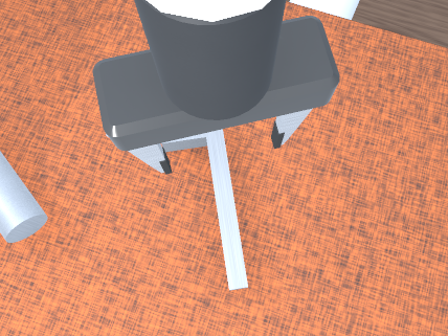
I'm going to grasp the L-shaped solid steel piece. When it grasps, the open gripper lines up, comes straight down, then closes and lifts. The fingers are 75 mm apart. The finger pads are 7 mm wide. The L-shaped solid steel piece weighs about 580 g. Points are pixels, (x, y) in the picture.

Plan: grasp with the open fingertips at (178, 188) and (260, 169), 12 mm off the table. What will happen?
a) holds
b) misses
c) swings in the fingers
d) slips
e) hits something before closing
a
